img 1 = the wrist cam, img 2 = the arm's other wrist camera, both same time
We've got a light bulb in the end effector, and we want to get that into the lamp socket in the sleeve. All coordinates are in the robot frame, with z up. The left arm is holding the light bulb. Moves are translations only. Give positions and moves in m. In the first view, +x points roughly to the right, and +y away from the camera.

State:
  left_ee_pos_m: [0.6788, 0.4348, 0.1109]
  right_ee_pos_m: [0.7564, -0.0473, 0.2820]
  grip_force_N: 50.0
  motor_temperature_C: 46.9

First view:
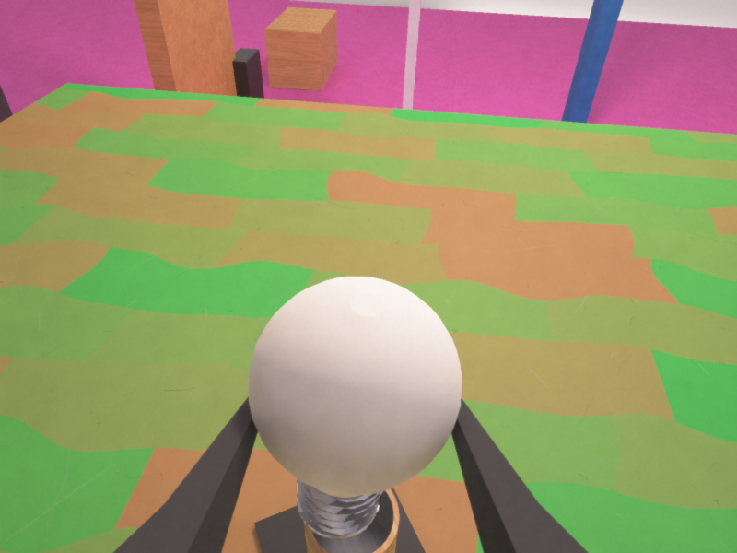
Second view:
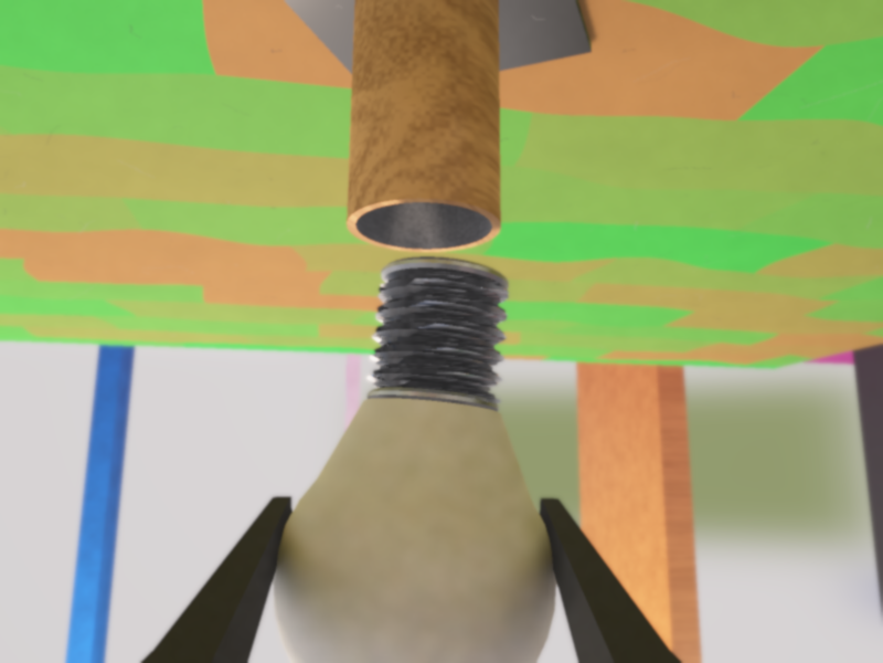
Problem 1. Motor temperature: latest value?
46.9 C
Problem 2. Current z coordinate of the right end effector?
0.2820
